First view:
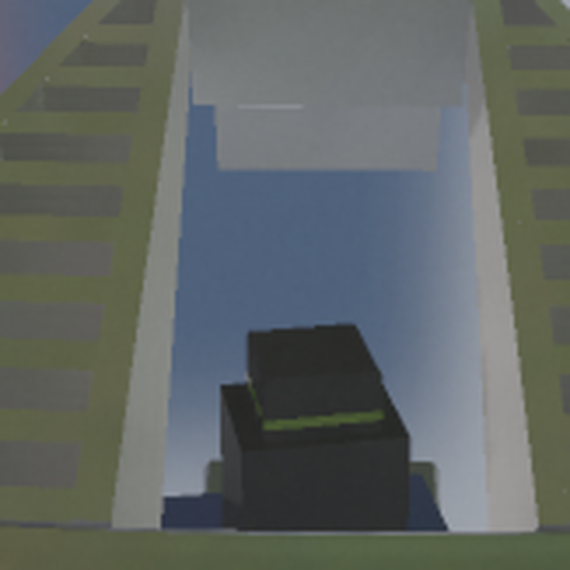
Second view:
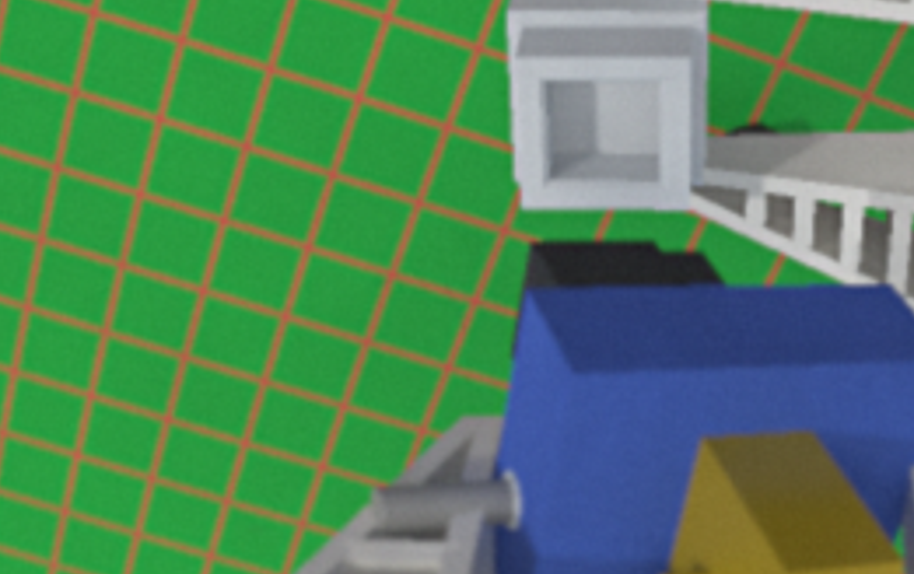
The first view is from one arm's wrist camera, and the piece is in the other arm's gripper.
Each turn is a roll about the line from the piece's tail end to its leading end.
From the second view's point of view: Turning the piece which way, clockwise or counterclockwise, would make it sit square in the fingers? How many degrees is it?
Counterclockwise, 12°
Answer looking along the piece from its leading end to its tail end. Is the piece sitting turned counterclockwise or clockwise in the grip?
Counterclockwise
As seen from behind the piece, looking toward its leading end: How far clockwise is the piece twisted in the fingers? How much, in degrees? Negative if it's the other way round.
+12
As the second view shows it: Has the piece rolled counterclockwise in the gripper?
No
